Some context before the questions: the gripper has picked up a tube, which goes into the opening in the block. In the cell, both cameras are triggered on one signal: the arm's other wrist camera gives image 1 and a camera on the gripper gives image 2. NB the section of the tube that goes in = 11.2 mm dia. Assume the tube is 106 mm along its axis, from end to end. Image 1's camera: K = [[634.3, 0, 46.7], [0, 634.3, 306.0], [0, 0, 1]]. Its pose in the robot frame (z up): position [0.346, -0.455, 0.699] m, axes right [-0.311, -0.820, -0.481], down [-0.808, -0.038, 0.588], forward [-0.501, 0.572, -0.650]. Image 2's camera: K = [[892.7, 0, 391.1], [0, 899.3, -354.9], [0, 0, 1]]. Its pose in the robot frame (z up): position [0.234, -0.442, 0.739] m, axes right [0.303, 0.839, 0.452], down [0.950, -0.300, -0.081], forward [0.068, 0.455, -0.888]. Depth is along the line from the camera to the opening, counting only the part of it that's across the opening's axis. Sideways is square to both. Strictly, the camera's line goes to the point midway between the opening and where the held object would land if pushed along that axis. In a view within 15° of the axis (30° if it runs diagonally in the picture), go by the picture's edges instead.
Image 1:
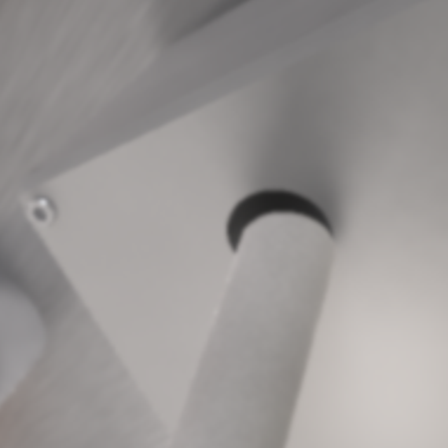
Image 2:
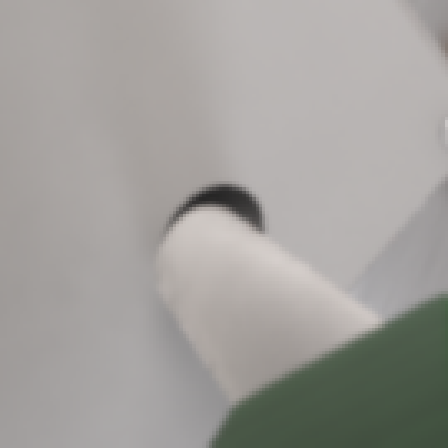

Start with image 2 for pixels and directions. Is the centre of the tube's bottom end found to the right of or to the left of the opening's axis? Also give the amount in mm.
Left, 1.9 mm
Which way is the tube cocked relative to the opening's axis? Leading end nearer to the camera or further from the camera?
Further
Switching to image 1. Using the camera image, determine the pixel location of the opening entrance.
(277, 235)
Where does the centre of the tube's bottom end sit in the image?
(289, 241)
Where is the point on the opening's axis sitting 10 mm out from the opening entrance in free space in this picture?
(256, 279)
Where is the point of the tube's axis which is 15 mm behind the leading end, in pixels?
(258, 340)
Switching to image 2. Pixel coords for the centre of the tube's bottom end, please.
(202, 259)
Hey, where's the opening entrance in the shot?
(213, 242)
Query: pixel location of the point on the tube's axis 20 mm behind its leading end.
(242, 301)
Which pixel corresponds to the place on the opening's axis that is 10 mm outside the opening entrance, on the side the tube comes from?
(238, 287)
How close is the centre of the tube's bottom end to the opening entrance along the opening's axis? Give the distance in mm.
1.7 mm
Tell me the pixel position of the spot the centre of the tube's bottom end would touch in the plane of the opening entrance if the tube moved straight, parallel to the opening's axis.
(199, 252)
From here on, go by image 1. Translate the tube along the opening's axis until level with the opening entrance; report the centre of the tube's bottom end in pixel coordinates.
(292, 234)
